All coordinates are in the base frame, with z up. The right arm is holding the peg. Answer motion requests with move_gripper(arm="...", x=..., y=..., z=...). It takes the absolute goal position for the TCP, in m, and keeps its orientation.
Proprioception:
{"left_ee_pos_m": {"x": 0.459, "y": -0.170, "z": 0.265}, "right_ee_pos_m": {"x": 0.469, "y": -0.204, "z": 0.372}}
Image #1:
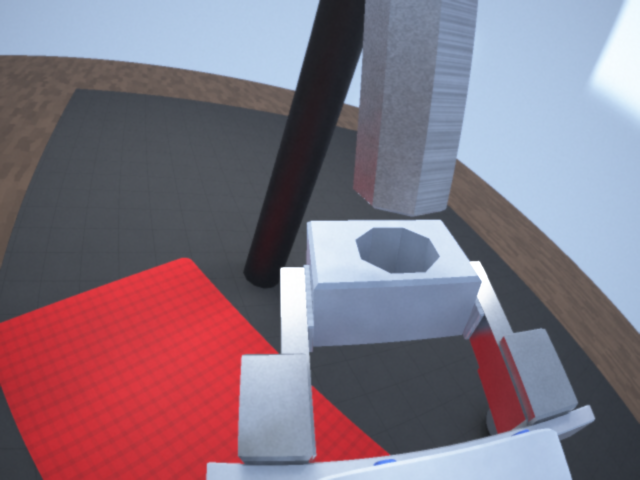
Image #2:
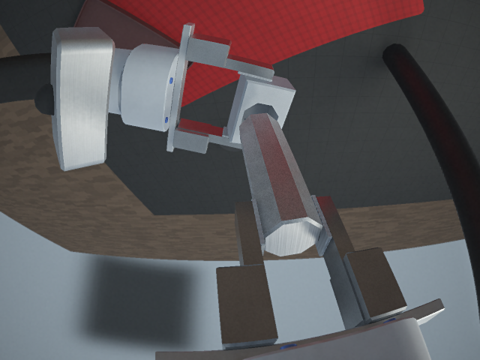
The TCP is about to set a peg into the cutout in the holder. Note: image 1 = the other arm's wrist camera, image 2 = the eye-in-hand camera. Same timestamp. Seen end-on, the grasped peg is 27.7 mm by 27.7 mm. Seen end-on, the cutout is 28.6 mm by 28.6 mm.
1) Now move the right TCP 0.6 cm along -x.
move_gripper(arm="right", x=0.463, y=-0.204, z=0.372)
